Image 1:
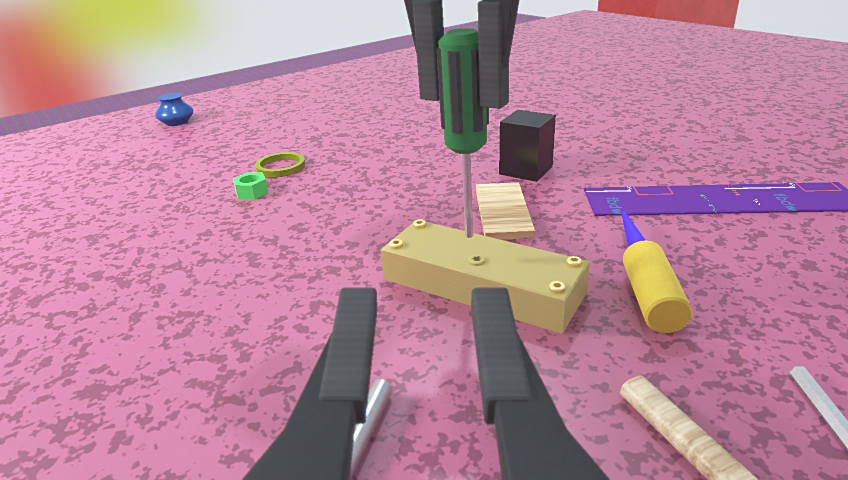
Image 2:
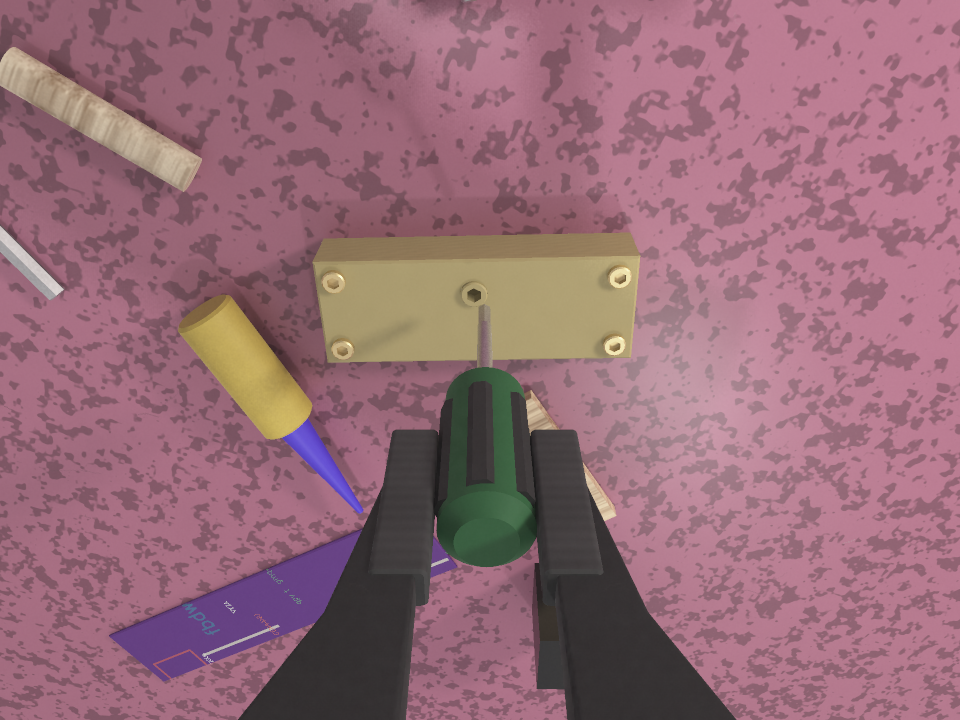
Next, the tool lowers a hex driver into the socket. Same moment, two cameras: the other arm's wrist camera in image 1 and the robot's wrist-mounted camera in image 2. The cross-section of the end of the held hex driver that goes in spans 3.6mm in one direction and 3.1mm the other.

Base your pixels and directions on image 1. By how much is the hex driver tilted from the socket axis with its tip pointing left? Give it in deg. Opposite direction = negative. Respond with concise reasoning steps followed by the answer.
Tip at [469, 236]
50 mm back along its center line: [465, 128]
If it were straight, that would be at [467, 127]
The difference has a component of 2.6 px left
At about 2.52 px/mm, that's 2.6 / 2.52 = 1.0 mm
Its back end leans asin(1.0 / 50) = 1° that way, so its tip points right
Answer: -1

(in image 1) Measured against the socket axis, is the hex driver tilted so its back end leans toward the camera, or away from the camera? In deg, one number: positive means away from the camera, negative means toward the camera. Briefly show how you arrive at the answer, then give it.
If it were straight, the hex driver would be seen about 60° from end-on
It's seen about 59° from end-on
Its back end leans 60 - 59 = 1° toward the camera, so its tip points away from the camera
Answer: -1
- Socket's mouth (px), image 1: [477, 258]
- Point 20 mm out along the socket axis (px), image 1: [476, 219]
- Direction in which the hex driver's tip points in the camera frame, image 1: [0.07, 0.86, 0.51]
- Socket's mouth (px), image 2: [473, 295]
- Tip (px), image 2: [484, 309]
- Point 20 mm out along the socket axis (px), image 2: [472, 330]
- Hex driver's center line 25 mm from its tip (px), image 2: [484, 356]
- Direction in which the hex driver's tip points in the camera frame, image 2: [0.00, -0.50, 0.87]
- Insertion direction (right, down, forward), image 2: [0.01, -0.52, 0.85]
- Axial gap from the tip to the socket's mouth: 11.7 mm
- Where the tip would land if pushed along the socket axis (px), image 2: [484, 290]
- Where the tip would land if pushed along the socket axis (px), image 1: [469, 258]

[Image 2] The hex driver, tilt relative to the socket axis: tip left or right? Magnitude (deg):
1° left

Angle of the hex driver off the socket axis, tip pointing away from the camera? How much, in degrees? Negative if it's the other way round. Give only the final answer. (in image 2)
1
